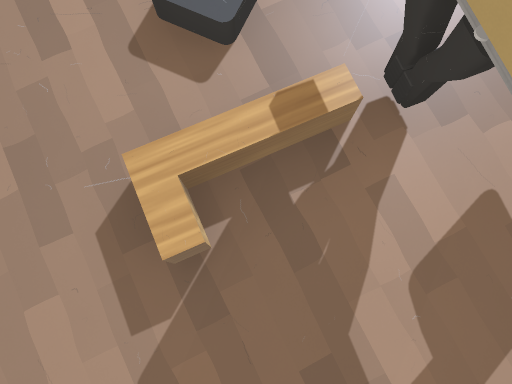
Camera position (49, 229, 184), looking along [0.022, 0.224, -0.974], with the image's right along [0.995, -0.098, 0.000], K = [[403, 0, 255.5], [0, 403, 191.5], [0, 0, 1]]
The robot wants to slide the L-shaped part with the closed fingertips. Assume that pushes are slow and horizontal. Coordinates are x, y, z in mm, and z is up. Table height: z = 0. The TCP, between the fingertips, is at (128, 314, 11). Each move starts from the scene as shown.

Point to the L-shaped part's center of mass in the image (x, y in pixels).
(230, 154)

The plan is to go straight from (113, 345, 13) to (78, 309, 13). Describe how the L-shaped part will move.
It slides, and turns clockwise by about 5° (seen from above).

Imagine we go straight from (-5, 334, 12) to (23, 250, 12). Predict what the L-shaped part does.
It slides, and turns counterclockwise by about 45° (seen from above).

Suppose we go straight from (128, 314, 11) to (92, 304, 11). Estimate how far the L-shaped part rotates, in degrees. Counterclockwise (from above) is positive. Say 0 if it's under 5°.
0

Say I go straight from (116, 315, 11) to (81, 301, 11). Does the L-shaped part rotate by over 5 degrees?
No

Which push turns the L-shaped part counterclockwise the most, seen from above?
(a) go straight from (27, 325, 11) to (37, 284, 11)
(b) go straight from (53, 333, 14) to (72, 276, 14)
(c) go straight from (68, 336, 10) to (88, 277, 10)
(a)

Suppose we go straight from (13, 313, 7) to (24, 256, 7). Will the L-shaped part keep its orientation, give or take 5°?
No

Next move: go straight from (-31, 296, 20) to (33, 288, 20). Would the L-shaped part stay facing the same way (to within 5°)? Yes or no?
No

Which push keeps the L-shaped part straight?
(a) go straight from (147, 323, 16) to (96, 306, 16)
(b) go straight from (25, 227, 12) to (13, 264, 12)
(a)

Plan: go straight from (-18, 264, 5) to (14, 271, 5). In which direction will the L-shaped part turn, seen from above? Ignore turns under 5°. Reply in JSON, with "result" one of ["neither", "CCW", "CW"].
{"result": "neither"}

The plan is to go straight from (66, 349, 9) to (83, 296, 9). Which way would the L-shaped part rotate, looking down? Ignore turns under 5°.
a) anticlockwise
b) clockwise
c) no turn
b

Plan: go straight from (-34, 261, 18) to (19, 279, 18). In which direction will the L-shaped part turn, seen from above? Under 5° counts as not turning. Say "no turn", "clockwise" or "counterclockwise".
no turn

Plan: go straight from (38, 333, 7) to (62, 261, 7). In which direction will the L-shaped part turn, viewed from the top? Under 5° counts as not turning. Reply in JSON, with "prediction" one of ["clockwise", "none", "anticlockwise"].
{"prediction": "clockwise"}
